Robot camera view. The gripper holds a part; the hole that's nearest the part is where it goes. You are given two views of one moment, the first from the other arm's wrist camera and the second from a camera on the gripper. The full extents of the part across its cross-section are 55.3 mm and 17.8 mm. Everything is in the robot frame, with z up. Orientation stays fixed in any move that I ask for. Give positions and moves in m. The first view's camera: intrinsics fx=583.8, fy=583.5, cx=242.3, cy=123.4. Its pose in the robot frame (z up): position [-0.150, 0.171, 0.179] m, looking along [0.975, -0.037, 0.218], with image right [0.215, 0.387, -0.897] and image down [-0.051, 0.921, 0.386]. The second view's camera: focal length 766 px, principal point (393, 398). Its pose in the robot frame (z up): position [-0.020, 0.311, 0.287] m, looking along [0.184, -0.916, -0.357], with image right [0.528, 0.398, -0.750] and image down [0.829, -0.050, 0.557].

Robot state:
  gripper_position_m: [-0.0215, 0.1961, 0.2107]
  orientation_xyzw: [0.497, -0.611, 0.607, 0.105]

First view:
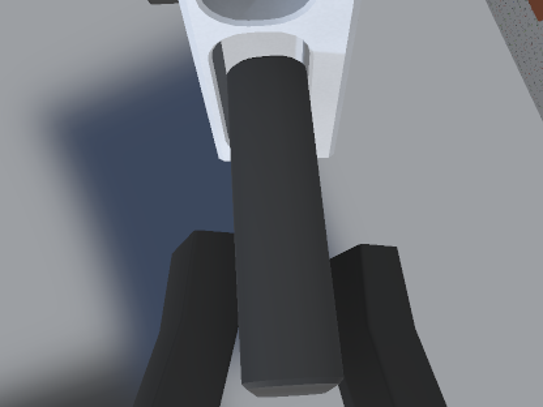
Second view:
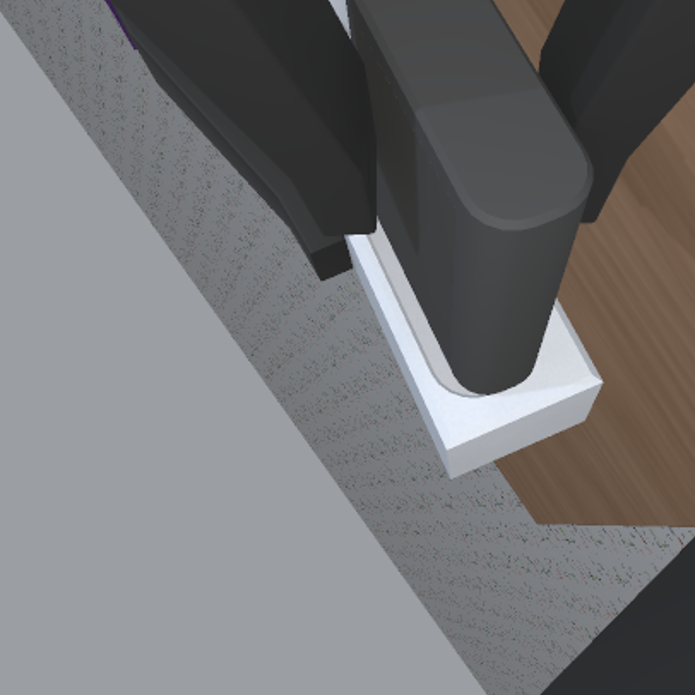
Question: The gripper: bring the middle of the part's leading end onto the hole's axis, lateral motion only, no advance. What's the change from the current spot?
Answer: [-0.0032, -0.0018, -0.0001]

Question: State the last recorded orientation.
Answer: [0.497, -0.611, 0.607, 0.105]
